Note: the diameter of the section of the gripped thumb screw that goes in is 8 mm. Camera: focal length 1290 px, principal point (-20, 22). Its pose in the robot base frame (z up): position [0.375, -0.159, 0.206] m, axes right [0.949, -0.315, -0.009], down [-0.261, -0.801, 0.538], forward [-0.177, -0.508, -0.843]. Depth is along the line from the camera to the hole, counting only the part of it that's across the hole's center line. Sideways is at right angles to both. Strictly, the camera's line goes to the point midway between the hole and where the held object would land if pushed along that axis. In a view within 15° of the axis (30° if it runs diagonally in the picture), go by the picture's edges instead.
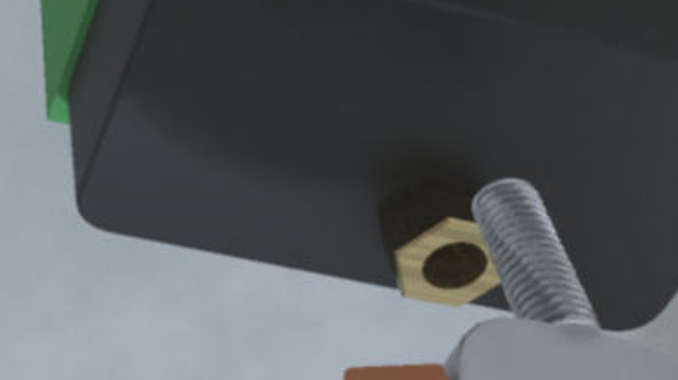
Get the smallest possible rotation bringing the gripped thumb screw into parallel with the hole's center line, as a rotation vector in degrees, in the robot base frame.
[-2, 2, 0]

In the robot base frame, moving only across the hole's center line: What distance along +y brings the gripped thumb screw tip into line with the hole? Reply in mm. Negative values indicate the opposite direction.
-15.6

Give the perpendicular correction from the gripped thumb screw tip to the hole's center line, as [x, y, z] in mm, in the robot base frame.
[-6.0, -15.6, 0.0]

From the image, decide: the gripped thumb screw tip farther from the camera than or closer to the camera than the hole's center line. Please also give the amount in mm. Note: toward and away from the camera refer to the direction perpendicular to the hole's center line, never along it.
Closer, 14.2 mm

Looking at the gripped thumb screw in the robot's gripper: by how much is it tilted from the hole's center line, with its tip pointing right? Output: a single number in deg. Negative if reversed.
2.5
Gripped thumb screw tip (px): (504, 200)
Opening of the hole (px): (454, 265)
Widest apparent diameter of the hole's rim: 67 px
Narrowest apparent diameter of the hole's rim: 46 px
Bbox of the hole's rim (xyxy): [422, 242, 487, 289]
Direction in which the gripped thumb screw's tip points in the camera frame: [0.03, -0.58, 0.82]
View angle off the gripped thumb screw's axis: 46.5°
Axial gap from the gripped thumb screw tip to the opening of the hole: 6.3 mm
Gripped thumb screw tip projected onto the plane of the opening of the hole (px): (487, 167)
